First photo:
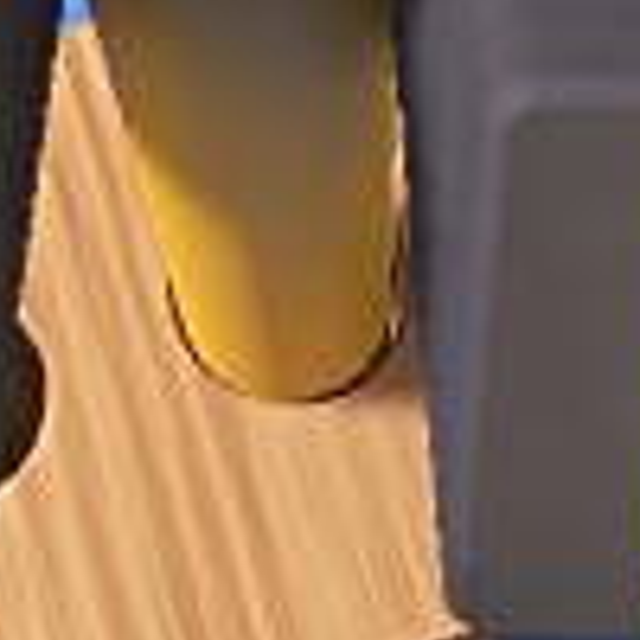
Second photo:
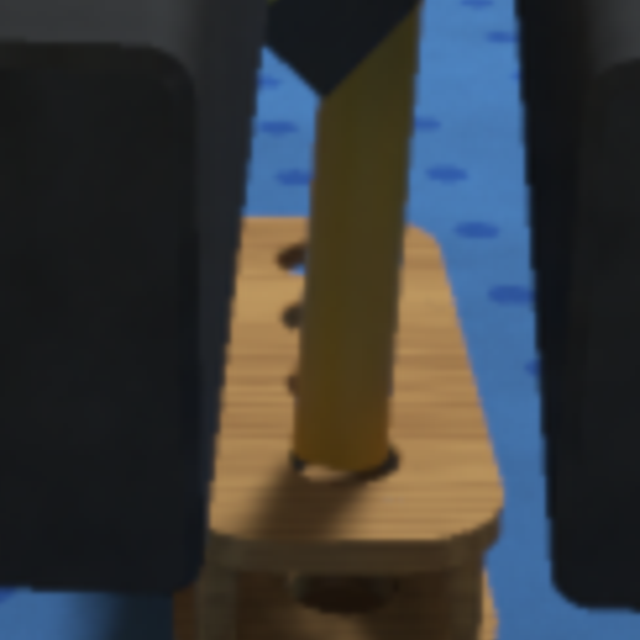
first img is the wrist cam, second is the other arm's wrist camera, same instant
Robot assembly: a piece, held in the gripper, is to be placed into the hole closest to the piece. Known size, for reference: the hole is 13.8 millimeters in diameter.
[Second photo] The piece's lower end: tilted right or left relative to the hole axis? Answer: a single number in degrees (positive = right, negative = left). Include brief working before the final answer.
Lower end at [339, 450]
30 mm back along its center line: [356, 224]
If it were straight, that would be at [345, 228]
The difference has a component of 11.3 px right
At about 8.0 px/mm, that's 11.3 / 8.0 = 1.4 mm
Its top leans asin(1.4 / 30) = 3° that way, so its lower end points left
=> -3
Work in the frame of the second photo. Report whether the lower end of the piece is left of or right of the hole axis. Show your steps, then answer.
Lower end at [339, 450], hole at [346, 456]
Gap along the axis ≈ 0.6 mm
Pushed straight in, it lands at [339, 454]
Its miss has a component of 7.0 px left
Scale that way ≈ 7.84 px/mm
Offset = 7.0 / 7.84 = 0.9 mm
=> Left
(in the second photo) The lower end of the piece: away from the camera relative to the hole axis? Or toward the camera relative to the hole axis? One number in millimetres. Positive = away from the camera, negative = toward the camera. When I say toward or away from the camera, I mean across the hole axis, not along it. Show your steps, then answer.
The second photo: lower end at [339, 450], hole at [346, 456]
The first photo: lower end at [285, 296], hole at [289, 282]
Let g be the gap along the axis, d the offset away from the second photo's camera, and s the offset to the right in the second photo
s ≈ -0.9 mm
In the second photo it looks 0.7 mm out along the axis: 0.89 g + 0.45 d = 0.7
In the first photo it looks -0.1 mm across the axis (right is positive): -0.93 d - 0.38 s = -0.1
Solving: g = 0.5 mm, d = 0.5 mm
=> +0.5
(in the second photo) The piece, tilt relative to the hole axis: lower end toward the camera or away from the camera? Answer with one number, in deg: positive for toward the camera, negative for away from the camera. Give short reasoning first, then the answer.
Lower end at [339, 450]
30 mm back along its center line: [356, 224]
If it were straight, that would be at [345, 228]
The difference has a component of 4.8 px away from the camera
At about 2.95 px/mm, that's 4.8 / 2.95 = 1.6 mm
Its top leans asin(1.6 / 30) = 3° that way, so its lower end points toward the camera
=> +3
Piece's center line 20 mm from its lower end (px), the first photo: [272, 201]
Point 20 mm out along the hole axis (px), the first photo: [302, 197]
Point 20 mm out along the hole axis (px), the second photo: [350, 309]
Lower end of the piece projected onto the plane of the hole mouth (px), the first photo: [285, 298]
